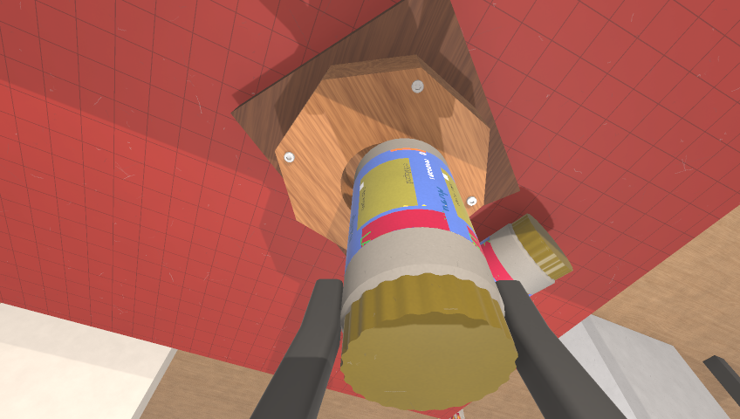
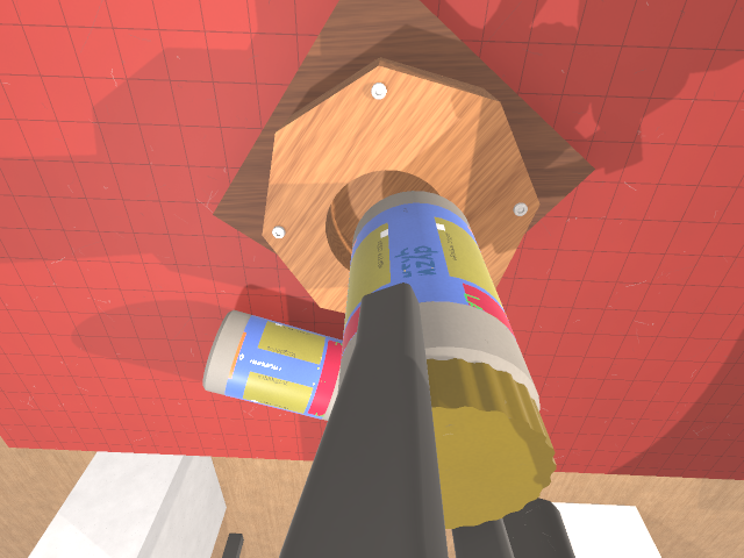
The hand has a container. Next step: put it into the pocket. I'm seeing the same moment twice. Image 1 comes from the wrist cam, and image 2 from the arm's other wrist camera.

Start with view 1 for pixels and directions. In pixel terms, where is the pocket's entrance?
[388, 187]
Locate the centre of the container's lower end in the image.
[401, 181]
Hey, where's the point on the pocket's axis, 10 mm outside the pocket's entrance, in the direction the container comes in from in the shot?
[389, 197]
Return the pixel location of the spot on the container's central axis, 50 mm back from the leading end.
[410, 245]
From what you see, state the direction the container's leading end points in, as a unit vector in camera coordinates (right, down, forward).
[0.01, -0.56, 0.83]
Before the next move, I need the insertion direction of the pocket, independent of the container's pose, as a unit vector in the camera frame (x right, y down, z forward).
[0.04, -0.57, 0.82]
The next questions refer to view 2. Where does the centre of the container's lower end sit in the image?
[411, 244]
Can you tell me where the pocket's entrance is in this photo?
[387, 230]
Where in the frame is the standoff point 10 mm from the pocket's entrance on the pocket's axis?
[387, 242]
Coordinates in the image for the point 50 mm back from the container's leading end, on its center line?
[422, 324]
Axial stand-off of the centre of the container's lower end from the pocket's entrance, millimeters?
7.3 mm
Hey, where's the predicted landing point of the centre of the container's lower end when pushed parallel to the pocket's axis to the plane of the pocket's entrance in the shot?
[410, 236]
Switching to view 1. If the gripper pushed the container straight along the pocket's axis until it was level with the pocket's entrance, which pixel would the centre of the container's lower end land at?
[401, 174]
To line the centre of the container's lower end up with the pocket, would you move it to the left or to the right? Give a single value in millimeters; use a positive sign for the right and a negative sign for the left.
-6.8
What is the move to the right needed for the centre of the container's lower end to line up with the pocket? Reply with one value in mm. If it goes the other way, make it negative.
-6.8
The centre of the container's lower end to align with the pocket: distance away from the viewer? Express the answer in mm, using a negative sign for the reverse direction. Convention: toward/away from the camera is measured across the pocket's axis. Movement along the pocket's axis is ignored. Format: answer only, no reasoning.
7.6
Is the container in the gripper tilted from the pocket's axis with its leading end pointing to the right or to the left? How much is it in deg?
left, 1 deg
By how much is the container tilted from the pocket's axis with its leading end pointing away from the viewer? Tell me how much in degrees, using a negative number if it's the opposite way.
0
